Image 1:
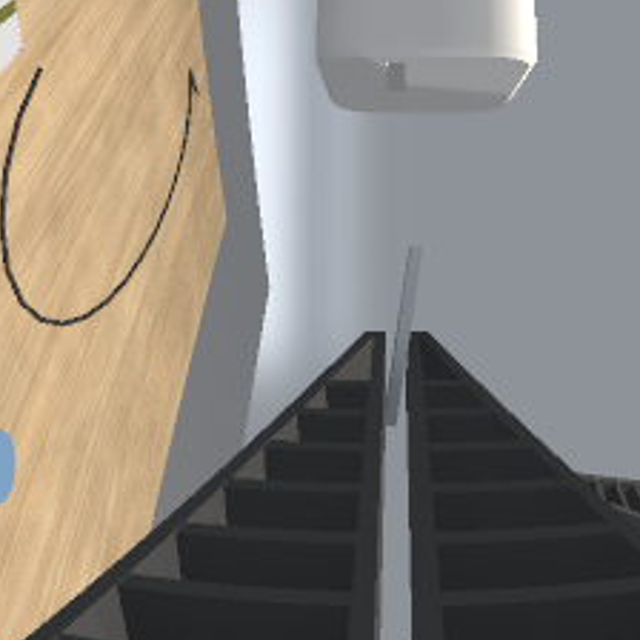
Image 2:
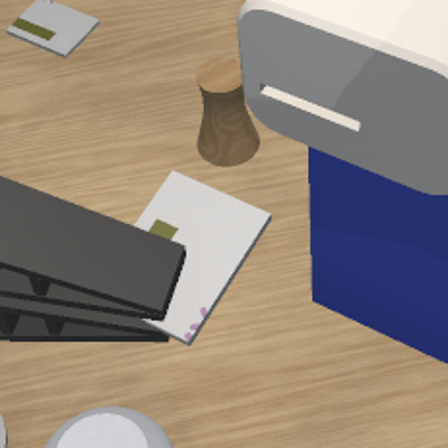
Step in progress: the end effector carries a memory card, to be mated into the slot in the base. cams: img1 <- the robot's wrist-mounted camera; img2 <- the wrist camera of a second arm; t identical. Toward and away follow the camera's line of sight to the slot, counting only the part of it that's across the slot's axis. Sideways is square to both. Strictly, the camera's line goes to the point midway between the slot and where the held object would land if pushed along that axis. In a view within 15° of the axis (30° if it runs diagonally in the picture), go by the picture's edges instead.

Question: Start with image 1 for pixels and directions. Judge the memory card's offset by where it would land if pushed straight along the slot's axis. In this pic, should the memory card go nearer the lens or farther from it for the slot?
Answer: Farther

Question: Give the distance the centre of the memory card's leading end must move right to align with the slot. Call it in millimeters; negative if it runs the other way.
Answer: -3.7

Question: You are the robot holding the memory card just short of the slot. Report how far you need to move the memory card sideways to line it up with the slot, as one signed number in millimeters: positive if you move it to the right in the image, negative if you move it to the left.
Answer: -3.7 mm

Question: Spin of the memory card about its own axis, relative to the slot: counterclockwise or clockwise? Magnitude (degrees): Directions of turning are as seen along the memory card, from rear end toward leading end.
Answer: 0 deg

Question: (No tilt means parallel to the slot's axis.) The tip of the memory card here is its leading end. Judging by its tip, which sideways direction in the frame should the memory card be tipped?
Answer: Left

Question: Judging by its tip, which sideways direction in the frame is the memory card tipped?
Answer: Right
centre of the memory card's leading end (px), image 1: (415, 246)
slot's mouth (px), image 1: (395, 78)
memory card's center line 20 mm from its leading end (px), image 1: (399, 351)
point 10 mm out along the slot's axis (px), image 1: (395, 129)
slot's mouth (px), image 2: (308, 106)
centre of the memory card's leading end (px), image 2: (221, 193)
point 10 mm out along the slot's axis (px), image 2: (286, 136)
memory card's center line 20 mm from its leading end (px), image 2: (170, 270)
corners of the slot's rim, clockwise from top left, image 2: (259, 82), (359, 121), (359, 131), (260, 92)
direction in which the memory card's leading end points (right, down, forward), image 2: [0.51, -0.77, 0.37]
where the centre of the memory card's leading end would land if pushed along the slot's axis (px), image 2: (300, 92)
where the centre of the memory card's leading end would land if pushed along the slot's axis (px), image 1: (414, 75)

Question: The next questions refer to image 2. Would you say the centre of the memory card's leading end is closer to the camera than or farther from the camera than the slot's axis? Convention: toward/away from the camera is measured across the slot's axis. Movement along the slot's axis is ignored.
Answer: closer
